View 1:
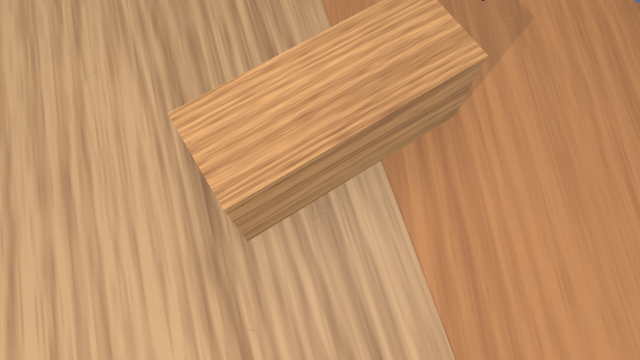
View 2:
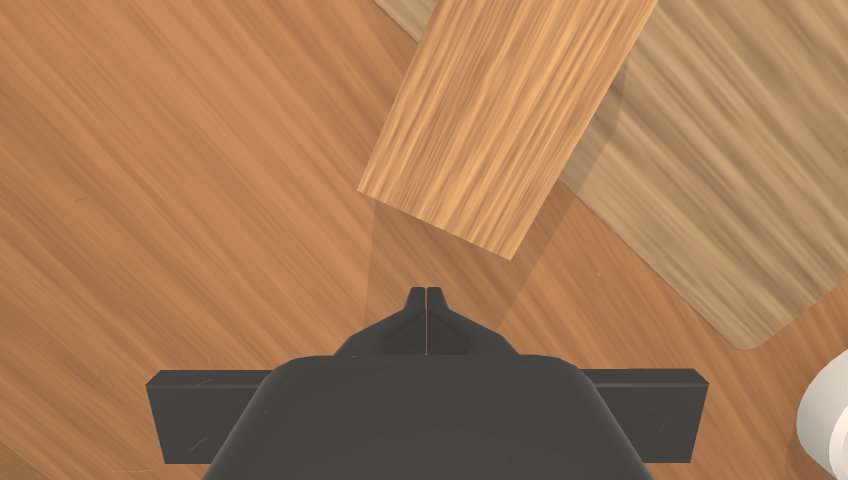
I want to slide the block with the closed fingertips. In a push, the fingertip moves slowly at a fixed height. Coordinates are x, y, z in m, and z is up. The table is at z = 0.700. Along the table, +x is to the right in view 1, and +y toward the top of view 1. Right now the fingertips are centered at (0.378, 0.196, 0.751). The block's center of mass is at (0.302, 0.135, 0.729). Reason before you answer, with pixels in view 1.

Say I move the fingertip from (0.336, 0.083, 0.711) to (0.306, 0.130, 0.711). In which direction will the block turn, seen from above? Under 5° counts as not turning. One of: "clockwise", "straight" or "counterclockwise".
Center of mass: (330, 115)
Path: (398, 224) to (337, 140)
Looking along the push, its line passes 0.001 m right of the center of mass.
That leaves almost no lever to turn it.
Answer: straight
